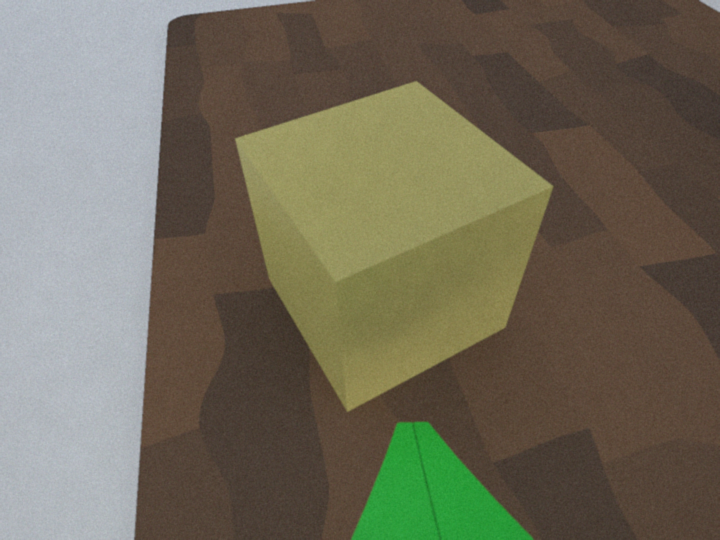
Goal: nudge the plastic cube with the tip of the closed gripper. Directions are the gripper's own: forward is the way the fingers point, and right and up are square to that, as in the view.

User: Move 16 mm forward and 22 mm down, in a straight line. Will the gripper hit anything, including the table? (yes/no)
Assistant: no

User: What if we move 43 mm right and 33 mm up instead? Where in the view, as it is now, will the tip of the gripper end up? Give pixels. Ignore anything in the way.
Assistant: [621, 283]

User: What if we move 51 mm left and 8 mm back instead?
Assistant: [159, 469]

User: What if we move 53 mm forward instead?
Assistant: [394, 350]
